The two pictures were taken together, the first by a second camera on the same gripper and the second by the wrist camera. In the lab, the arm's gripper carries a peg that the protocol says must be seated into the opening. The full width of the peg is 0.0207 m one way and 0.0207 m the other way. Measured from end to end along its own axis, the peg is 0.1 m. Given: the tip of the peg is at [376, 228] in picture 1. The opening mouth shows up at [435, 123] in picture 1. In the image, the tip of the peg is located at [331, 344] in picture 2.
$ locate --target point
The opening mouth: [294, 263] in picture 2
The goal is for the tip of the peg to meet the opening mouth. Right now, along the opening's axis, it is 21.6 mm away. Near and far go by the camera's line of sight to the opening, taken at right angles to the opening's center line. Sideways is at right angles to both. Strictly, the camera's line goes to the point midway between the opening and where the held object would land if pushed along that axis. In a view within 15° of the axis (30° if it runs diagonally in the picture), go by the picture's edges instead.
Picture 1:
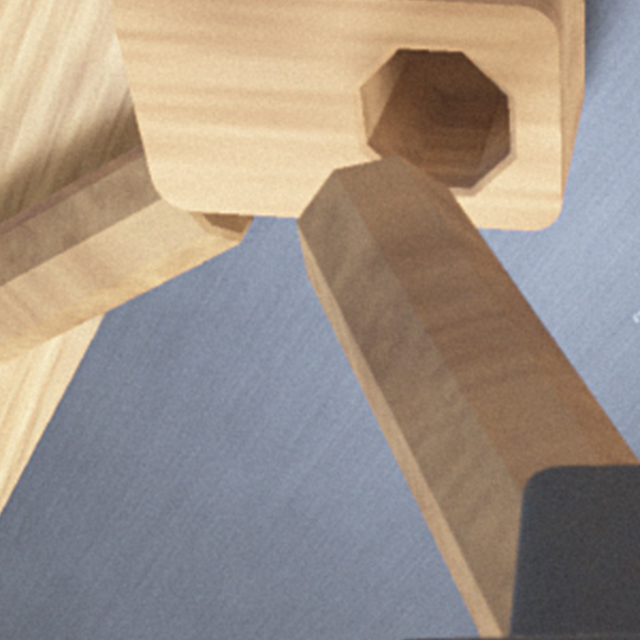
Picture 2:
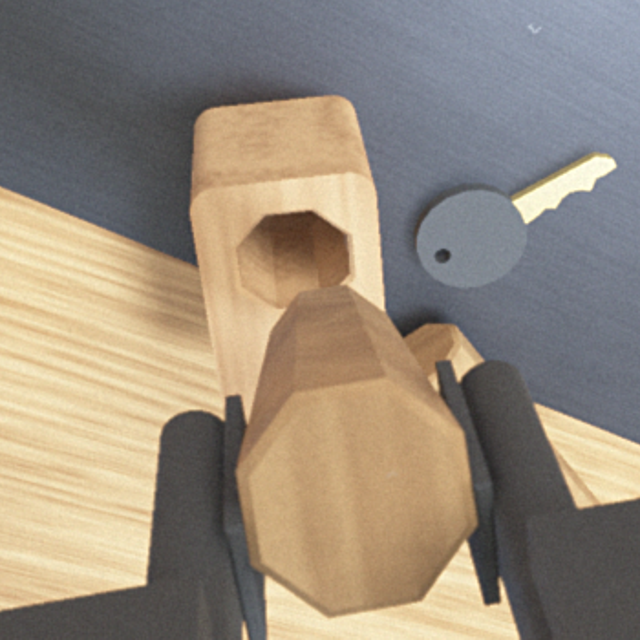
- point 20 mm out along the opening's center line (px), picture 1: [408, 191]
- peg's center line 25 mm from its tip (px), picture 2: [335, 366]
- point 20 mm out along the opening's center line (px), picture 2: [300, 321]
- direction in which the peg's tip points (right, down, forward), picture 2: [-0.08, -0.01, 1.00]
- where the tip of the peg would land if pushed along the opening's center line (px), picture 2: [321, 280]
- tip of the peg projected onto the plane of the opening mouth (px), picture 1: [407, 153]
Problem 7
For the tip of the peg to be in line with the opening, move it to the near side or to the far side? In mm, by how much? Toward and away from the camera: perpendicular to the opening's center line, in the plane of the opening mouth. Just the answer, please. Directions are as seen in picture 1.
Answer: near side, 6 mm
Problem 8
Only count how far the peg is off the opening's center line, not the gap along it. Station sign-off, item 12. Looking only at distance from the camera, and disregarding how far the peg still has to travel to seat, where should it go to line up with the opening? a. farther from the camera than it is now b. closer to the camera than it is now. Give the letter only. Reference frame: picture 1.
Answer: b
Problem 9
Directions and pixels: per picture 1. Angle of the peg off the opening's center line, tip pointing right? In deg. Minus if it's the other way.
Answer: -25
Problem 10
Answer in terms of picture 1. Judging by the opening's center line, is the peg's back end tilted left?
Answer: no
